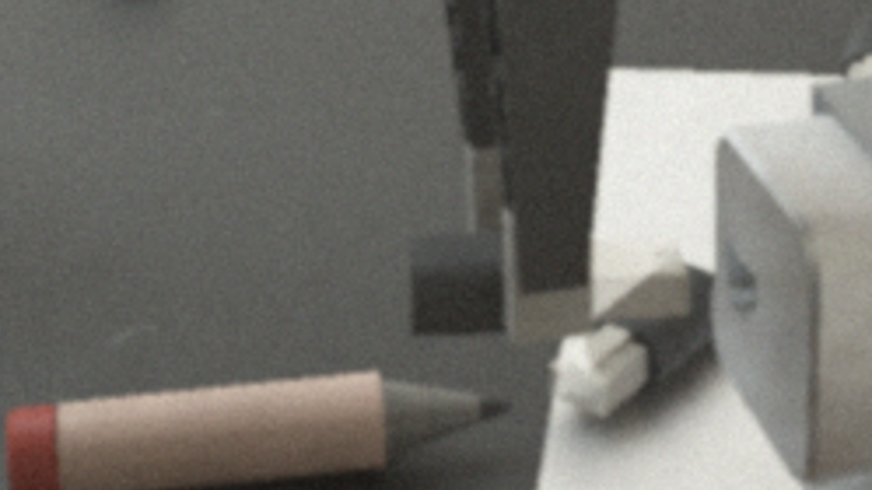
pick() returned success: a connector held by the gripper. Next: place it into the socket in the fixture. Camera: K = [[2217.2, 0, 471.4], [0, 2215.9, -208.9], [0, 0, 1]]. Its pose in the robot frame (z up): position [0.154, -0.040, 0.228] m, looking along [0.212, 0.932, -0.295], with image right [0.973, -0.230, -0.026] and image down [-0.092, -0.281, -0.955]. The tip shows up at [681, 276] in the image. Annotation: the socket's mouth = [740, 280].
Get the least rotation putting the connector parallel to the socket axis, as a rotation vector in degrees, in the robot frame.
[0, -2, 9]
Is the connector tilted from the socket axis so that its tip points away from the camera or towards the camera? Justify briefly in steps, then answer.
If it were straight, the connector would be seen about 74° from end-on
It's seen about 80° from end-on
Its rear end leans 80 - 74 = 6° away from the camera, so its tip points towards the camera
So: Towards
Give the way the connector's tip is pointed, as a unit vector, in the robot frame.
[0.99, -0.15, -0.03]
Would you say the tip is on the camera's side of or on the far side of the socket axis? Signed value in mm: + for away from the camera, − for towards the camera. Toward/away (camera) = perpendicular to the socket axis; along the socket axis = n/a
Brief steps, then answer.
Tip at [681, 276], socket at [740, 280]
Gap along the axis ≈ 8.9 mm
Pushed straight in, it lands at [737, 267]
Its miss has a component of 1.1 px away from the camera
Scale that way ≈ 1.98 px/mm
Offset = 1.1 / 1.98 = 0.6 mm
So: 0.6
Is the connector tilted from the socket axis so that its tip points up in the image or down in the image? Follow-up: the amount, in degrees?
Down, 6°
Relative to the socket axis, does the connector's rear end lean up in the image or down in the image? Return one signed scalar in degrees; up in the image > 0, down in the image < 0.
6
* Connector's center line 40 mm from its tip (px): [418, 284]
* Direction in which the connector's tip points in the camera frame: [1.00, -0.02, 0.08]
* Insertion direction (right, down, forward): [0.97, -0.09, 0.21]
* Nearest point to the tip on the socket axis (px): [684, 288]
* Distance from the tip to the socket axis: 1.9 mm
